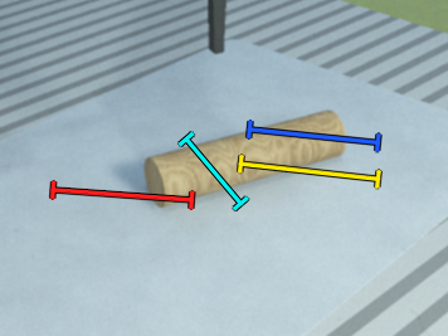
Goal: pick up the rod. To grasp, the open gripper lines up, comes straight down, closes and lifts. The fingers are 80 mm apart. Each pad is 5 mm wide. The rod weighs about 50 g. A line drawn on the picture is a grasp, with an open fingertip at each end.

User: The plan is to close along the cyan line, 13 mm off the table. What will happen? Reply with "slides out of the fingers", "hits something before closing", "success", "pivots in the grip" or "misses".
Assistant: success
